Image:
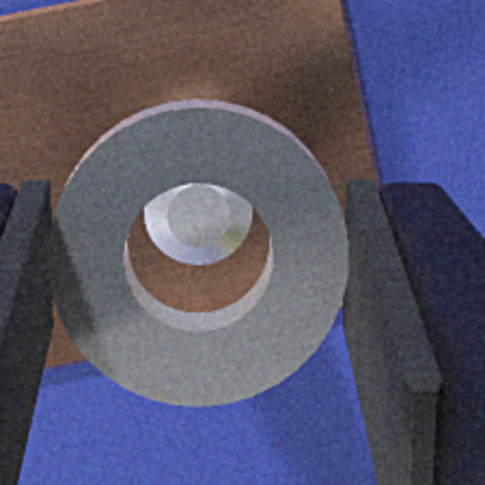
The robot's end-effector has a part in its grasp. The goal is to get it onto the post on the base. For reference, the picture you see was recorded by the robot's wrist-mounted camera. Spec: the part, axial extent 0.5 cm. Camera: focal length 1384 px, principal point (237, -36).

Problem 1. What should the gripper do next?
It's lined up and straight, so push it straight on.

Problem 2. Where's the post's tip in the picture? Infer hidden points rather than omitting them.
(198, 216)

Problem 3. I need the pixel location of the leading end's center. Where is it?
(198, 242)

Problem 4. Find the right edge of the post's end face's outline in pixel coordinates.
(229, 215)

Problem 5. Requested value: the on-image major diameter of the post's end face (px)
63 px

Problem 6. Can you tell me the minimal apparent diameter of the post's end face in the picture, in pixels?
62 px

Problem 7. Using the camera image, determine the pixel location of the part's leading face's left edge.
(54, 243)

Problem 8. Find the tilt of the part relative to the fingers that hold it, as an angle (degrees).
10 degrees

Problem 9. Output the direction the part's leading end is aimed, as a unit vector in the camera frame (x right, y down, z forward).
[-0.03, -0.04, 1.00]

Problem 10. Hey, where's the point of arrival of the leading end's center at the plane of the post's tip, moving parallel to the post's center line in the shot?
(198, 216)
